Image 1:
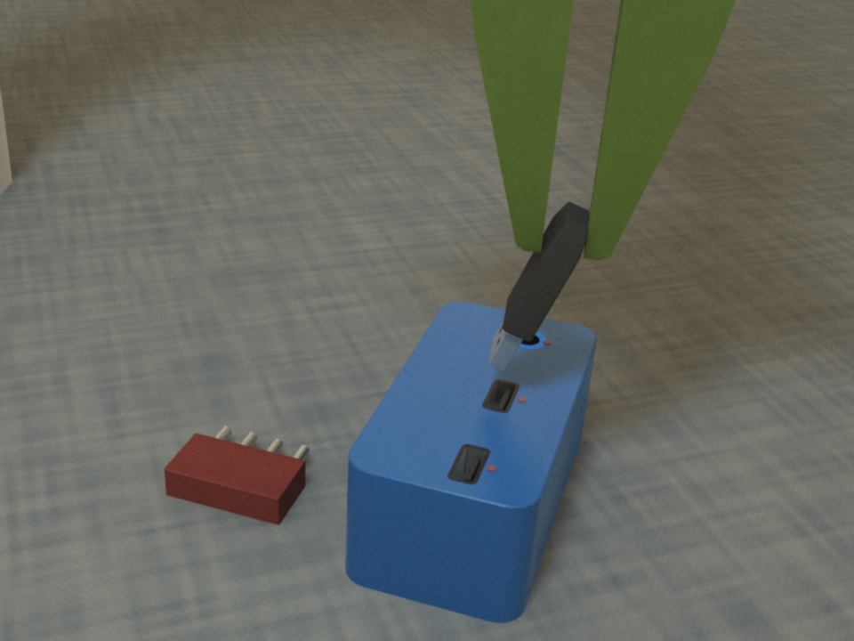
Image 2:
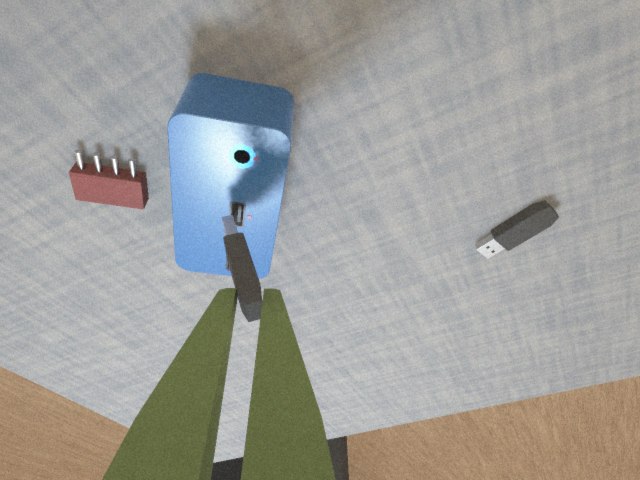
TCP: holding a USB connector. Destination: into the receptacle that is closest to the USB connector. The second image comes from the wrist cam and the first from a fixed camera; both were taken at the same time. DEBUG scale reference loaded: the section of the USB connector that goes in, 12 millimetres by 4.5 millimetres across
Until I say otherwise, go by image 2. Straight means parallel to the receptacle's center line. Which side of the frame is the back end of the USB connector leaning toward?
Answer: Right
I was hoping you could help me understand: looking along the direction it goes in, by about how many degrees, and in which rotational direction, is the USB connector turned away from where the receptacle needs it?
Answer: 9° counterclockwise
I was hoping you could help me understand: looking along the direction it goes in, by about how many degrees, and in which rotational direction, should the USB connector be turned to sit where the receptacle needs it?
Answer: 9° clockwise
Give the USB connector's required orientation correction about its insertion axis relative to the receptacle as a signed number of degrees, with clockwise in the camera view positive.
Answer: 9°
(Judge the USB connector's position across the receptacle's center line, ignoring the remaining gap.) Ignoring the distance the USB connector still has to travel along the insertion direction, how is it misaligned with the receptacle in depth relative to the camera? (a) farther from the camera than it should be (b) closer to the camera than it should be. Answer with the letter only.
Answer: b
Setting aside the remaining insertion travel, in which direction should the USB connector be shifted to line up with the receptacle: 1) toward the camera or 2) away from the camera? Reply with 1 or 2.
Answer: 2
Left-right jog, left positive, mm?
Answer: -2.6 mm
